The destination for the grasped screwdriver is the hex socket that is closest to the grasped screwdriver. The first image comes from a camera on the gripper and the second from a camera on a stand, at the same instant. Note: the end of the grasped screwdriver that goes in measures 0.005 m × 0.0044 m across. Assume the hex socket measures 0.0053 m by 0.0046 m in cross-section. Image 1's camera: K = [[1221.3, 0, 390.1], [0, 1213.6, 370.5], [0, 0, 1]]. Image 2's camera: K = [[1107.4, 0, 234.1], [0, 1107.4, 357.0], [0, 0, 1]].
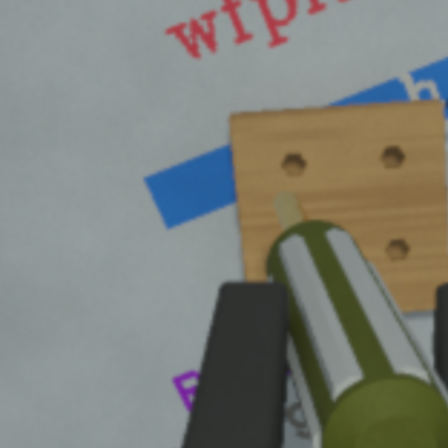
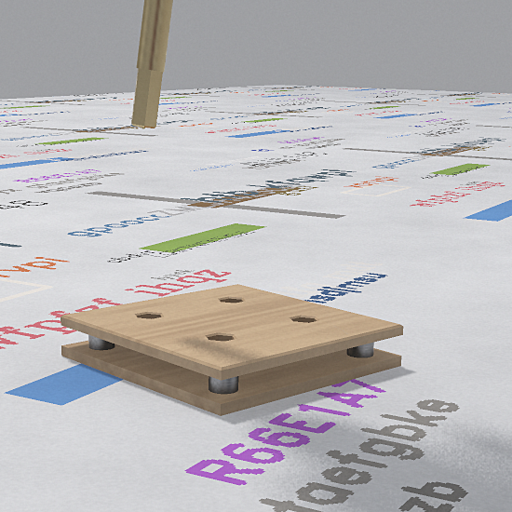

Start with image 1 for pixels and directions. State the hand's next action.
Tilt the grasped screwdriver's tail end 7 deg left and 3 deg toward the top of the picture, pivoting on its leading end. Turn it 4 deg counterclockwise, as seen from its tail end. Shift the grasped screwdriver 0.12 cm right. Then push it straight in.
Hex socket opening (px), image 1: (294, 164)
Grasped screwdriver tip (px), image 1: (286, 201)
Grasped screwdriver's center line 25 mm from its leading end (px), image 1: (302, 240)
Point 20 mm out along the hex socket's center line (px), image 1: (293, 184)
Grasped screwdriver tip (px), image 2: (143, 126)
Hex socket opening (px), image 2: (149, 315)
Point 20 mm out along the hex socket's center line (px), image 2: (148, 210)
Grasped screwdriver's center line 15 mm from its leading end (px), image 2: (153, 41)
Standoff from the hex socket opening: 3.51 cm
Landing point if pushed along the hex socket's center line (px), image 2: (144, 316)
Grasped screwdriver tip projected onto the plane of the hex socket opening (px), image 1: (288, 165)
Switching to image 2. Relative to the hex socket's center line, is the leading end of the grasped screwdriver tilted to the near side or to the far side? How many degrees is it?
2 deg to the near side
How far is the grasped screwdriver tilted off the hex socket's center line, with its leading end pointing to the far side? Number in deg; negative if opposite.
-2
